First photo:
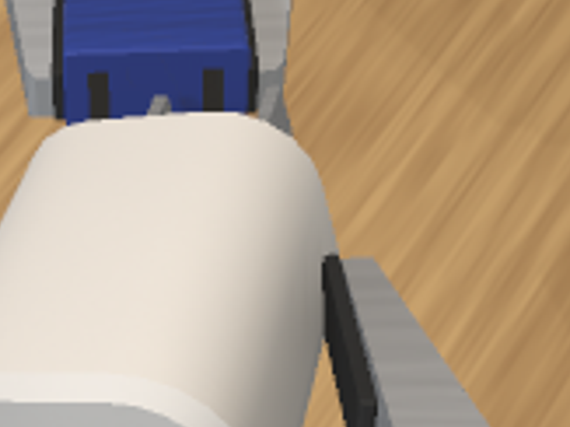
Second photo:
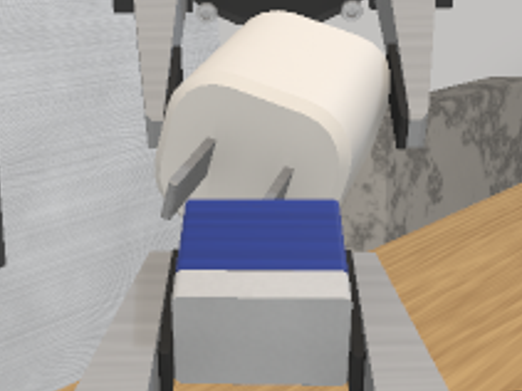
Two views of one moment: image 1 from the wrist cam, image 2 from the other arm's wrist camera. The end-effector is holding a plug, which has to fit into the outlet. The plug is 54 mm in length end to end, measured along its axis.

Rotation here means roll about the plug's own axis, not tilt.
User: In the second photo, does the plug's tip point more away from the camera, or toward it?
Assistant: Toward

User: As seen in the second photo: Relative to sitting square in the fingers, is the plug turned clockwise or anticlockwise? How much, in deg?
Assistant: 15° clockwise
